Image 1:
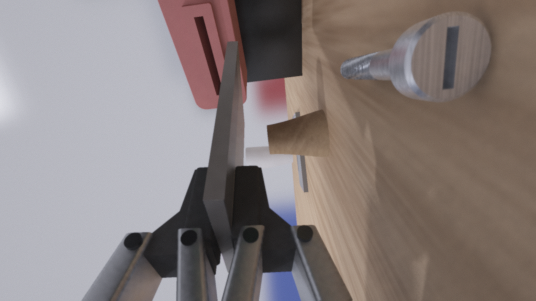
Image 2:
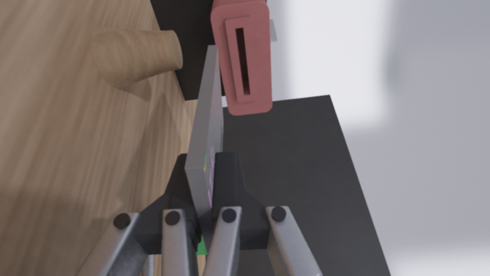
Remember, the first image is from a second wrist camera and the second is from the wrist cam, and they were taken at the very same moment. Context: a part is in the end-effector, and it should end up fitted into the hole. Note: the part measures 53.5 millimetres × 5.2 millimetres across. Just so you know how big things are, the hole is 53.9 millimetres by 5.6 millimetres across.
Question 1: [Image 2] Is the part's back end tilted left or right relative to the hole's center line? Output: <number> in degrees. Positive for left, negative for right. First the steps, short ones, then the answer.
Tip at (216, 87)
50 mm back along its center line: (212, 138)
If it were straight, that would be at (212, 141)
The difference has a component of 0.1 px right
At about 2.08 px/mm, that's 0.1 / 2.08 = 0.0 mm
Its back end leans asin(0.0 / 50) = 0° that way
So: 0
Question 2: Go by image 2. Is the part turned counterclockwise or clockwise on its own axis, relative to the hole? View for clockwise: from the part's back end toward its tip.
Clockwise
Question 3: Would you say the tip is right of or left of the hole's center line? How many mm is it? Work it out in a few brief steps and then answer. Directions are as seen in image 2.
Tip at (216, 87), hole at (243, 65)
Gap along the axis ≈ 33.7 mm
Pushed straight in, it lands at (218, 63)
Its miss has a component of 25.0 px left
Scale that way ≈ 1.32 px/mm
Offset = 25.0 / 1.32 = 18.9 mm
So: Left, 18.9 mm
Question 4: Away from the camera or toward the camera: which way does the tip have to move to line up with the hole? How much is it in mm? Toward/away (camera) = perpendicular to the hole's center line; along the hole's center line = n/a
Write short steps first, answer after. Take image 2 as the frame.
Image 2: tip at (216, 87), hole at (243, 65)
Image 1: tip at (237, 87), hole at (210, 60)
Let g be the gap along the axis, d the offset away from image 2's camera, and s the offset to the right in image 2
s ≈ -18.9 mm
In image 2 it looks 11.7 mm out along the axis: 0.43 g + 0.89 d + 0.11 s = 11.7
In image 1 it looks 9.5 mm out along the axis: 0.44 g - 0.84 d + 0.32 s = 9.5
Solving: g = 33.8 mm, d = -0.8 mm
So: Away, 0.8 mm
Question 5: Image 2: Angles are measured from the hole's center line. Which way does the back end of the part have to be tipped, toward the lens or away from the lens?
Away from the lens
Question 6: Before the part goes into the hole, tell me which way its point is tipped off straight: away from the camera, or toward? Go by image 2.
Away
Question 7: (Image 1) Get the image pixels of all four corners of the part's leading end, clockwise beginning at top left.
(227, 41), (237, 41), (244, 123), (236, 123)
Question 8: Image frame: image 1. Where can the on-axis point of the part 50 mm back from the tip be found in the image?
(232, 150)
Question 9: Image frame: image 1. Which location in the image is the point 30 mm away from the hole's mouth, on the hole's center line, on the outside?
(204, 83)
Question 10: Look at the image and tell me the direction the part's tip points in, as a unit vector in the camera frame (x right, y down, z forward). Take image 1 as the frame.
[-0.05, -0.72, 0.69]
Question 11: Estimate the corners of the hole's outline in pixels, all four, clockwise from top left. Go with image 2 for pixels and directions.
(235, 28), (243, 27), (250, 94), (243, 95)
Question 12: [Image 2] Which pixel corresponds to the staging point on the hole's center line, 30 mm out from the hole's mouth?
(245, 85)
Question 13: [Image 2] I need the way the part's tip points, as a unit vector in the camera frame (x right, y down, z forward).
[-0.05, -0.66, 0.75]
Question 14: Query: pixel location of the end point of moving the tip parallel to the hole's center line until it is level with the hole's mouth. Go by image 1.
(239, 61)
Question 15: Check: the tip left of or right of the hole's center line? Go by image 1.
Right
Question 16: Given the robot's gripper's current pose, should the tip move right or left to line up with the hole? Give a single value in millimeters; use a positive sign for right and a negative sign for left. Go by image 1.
-18.6
